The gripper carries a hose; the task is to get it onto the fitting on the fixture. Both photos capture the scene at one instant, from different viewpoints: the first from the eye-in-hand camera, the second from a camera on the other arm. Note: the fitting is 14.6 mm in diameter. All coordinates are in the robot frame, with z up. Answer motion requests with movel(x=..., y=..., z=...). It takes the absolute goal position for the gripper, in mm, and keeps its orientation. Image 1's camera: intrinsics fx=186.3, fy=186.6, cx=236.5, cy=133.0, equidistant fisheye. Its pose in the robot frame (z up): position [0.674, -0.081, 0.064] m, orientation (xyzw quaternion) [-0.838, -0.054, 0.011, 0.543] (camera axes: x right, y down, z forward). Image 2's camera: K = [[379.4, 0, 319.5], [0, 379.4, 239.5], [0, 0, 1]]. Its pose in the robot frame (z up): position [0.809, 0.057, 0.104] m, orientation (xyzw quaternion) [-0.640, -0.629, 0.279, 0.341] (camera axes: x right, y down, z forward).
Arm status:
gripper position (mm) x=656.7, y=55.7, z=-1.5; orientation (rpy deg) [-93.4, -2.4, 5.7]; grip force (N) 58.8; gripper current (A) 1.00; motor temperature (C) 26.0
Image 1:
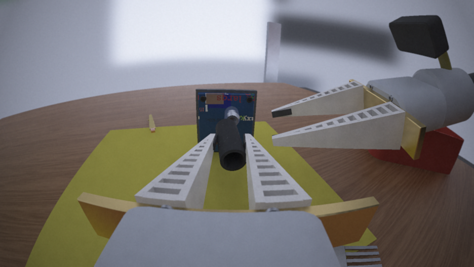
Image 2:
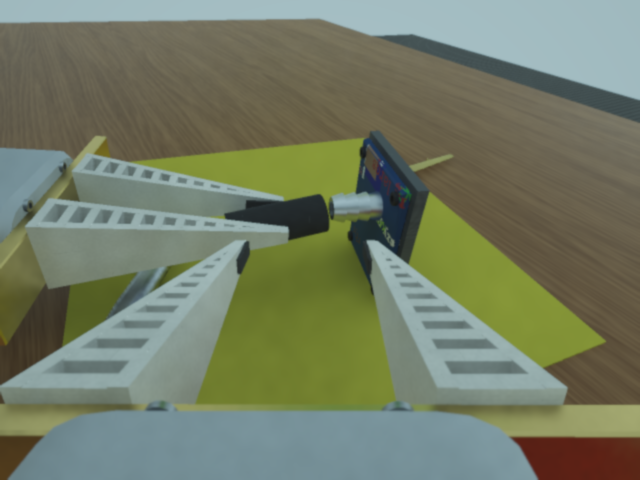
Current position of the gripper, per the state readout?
x=656.7, y=55.7, z=-1.5
